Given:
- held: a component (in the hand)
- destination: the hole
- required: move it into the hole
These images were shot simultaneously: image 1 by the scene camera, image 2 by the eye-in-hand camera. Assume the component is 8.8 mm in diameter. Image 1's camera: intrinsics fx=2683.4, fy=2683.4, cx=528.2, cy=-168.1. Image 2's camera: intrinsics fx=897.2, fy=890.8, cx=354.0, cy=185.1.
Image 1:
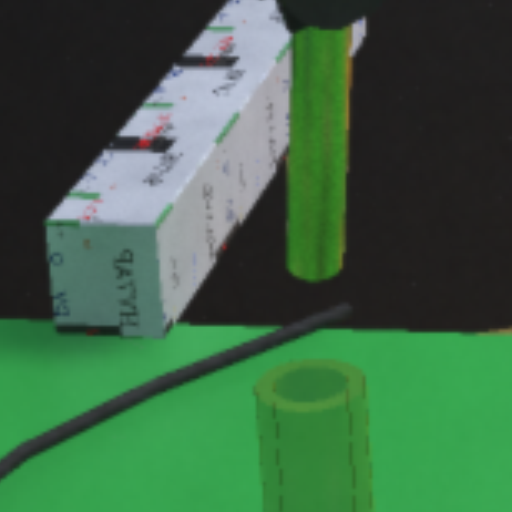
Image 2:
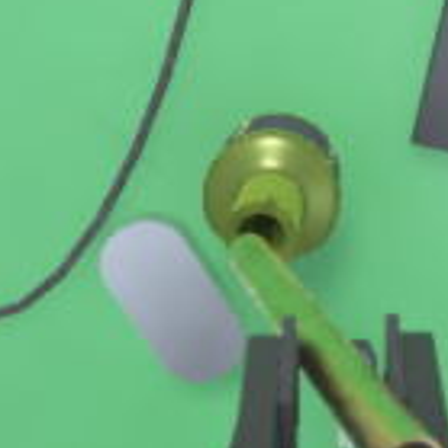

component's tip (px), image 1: [314, 261]
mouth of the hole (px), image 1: [310, 384]
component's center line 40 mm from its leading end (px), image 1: [321, 57]
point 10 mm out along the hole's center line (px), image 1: [306, 326]
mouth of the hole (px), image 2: [260, 236]
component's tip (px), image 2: [248, 253]
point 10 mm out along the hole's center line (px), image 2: [257, 248]
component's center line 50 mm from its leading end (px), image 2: [315, 341]
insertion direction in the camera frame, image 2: [-0.02, -0.23, 0.97]
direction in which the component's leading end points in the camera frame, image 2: [-0.33, -0.22, 0.92]
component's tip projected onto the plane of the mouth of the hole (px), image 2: [256, 227]
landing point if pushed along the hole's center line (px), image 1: [322, 378]
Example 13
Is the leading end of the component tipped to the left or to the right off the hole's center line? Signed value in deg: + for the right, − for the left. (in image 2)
-17
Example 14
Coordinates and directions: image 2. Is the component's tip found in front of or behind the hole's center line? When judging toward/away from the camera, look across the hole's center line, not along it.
in front
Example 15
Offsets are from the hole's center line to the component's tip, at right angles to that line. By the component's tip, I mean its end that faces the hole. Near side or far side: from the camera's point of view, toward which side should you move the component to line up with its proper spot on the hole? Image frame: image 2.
Far side
